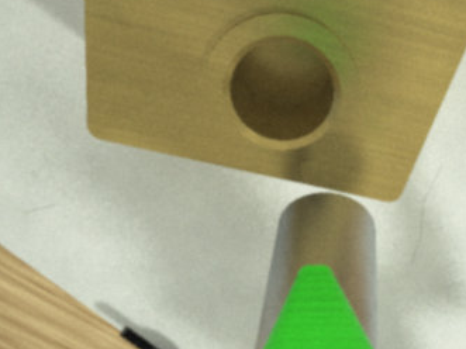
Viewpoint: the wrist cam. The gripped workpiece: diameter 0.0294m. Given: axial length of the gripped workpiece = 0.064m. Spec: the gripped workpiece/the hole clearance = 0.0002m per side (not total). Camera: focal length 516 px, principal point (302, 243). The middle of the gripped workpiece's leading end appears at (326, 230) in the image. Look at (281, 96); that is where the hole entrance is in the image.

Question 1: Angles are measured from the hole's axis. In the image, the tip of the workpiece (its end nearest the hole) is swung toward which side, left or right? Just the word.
right

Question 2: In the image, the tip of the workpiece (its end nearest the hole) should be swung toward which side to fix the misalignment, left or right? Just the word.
left

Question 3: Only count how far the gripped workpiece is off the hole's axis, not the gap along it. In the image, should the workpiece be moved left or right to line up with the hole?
Left

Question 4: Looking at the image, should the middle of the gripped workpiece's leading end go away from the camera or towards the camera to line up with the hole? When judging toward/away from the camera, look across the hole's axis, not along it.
Towards

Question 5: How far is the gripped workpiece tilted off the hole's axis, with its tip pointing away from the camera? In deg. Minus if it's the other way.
-5
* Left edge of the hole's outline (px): (229, 95)
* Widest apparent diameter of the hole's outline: 106 px
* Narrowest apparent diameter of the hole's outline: 99 px
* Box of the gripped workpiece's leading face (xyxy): [278, 192, 375, 264]
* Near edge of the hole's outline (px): (281, 43)
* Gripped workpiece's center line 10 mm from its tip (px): (324, 254)
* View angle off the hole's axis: 24°
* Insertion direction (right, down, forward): [0.02, -0.63, 0.77]
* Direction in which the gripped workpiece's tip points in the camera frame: [0.09, -0.69, 0.72]
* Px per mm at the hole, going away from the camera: 3.4
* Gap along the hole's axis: 16.5 mm
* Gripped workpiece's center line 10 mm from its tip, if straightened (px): (327, 252)
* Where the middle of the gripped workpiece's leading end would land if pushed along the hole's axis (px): (325, 199)
